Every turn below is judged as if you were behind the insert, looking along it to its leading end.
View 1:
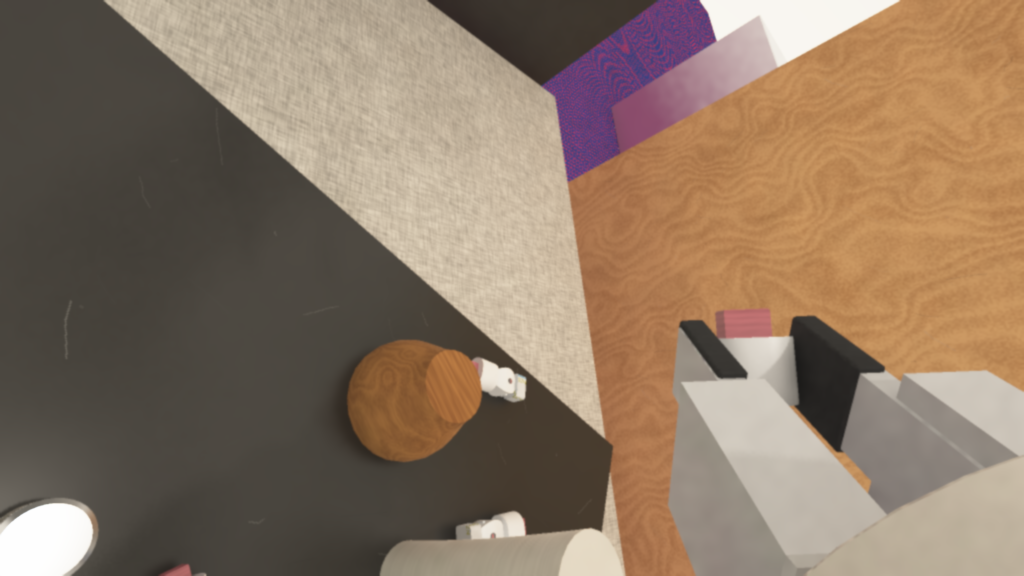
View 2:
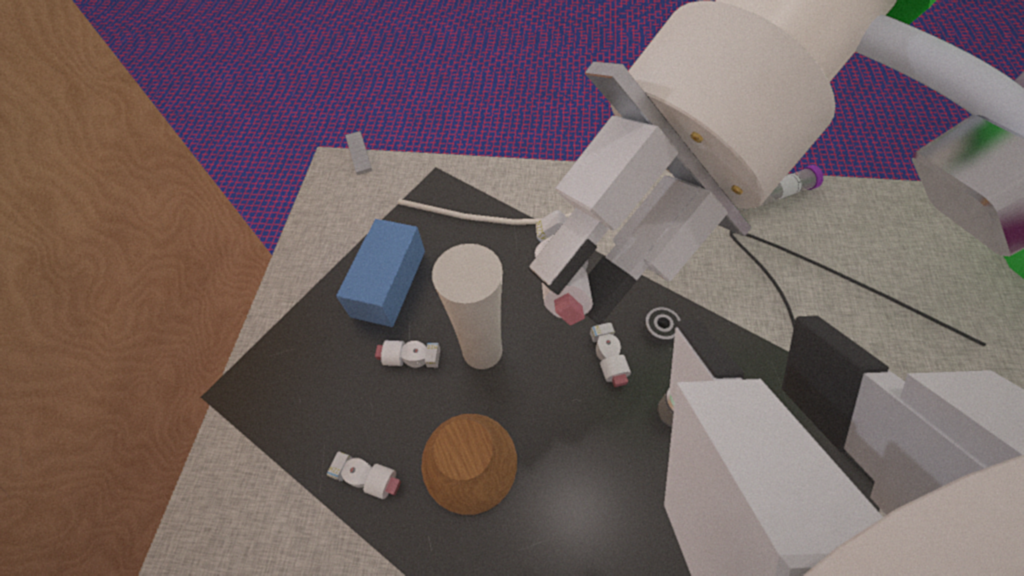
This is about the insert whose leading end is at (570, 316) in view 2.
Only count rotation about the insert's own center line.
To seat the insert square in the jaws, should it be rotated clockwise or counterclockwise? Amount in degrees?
Clockwise, 5.7 degrees
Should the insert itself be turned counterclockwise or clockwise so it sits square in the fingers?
Clockwise
